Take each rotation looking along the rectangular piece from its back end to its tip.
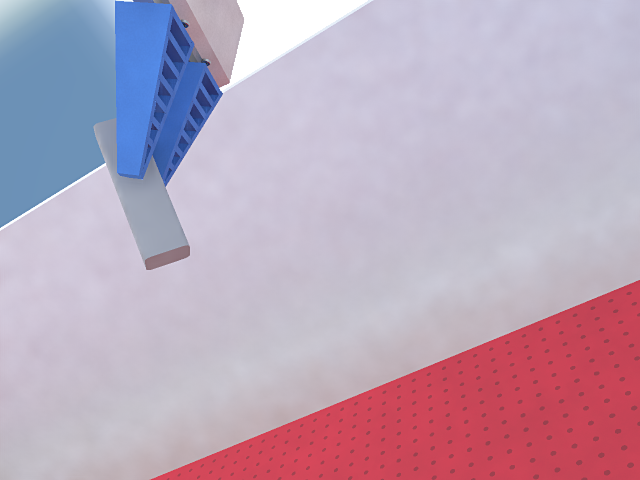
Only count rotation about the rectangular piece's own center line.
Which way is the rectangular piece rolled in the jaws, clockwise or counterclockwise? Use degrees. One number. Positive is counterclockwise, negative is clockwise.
19
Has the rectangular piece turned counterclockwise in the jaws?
Yes
